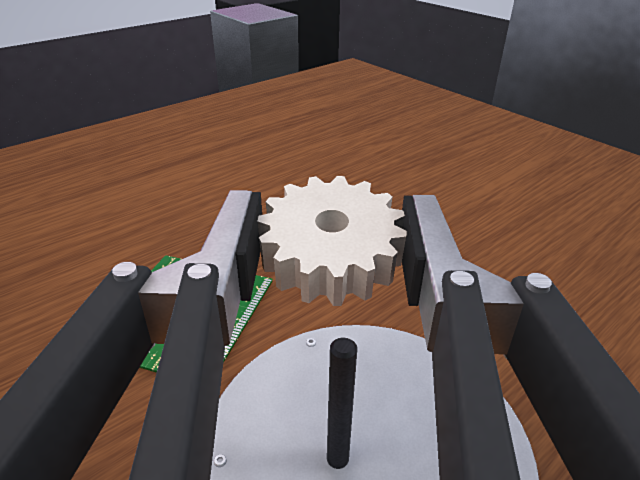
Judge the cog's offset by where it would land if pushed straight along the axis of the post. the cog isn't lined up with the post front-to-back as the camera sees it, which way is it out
back, away from the camera

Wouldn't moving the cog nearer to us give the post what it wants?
Yes

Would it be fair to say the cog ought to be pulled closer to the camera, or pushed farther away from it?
pulled

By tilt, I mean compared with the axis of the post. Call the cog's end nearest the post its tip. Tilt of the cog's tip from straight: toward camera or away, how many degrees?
Away, 8°

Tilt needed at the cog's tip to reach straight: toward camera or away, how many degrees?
Toward, 8°

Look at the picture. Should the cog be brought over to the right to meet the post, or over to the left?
right
